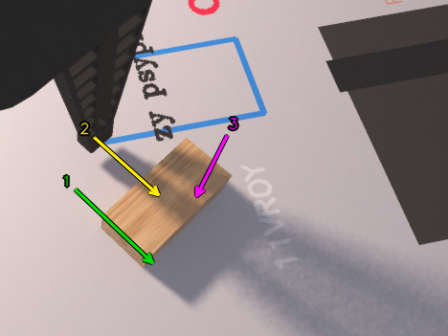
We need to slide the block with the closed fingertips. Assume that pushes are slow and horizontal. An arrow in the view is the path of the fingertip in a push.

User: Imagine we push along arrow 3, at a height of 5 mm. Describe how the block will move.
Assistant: It slides, and turns clockwise by about 10° (seen from above).
